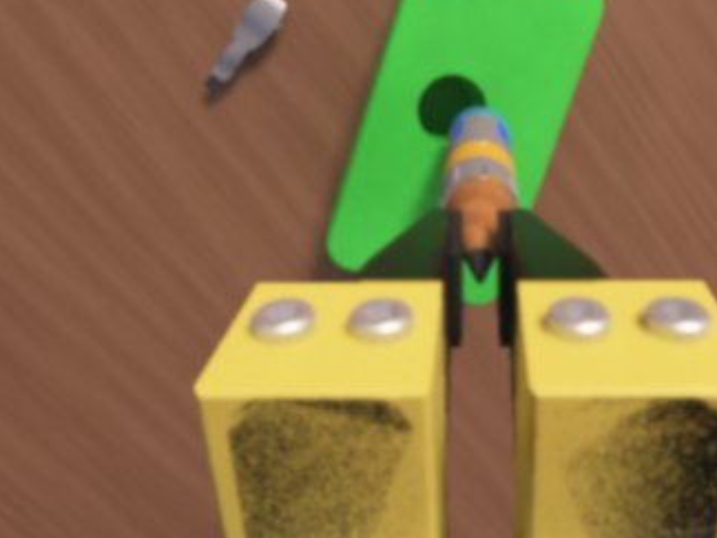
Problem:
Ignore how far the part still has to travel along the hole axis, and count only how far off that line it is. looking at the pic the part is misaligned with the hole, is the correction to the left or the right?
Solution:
to the left
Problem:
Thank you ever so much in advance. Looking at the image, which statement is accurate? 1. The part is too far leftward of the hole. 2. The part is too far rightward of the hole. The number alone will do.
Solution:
2
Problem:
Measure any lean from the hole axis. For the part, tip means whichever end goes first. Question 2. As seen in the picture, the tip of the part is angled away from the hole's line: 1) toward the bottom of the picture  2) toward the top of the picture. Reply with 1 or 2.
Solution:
2
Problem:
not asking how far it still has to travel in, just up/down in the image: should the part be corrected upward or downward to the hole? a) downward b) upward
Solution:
b
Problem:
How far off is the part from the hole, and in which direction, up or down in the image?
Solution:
6.6 mm down
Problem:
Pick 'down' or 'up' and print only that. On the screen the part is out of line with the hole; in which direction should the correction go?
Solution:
up
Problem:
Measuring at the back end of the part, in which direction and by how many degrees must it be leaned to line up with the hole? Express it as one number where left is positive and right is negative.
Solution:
-9.4°
